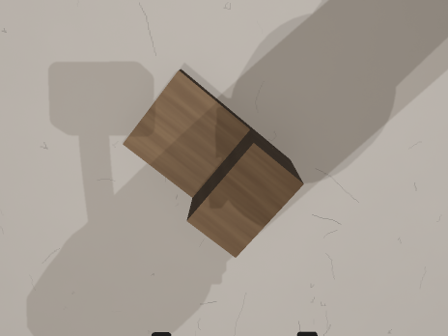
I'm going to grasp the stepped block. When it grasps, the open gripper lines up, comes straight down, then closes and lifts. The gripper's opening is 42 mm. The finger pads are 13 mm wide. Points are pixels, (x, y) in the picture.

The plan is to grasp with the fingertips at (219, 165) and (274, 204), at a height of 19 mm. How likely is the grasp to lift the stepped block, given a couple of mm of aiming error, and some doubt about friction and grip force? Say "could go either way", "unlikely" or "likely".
could go either way
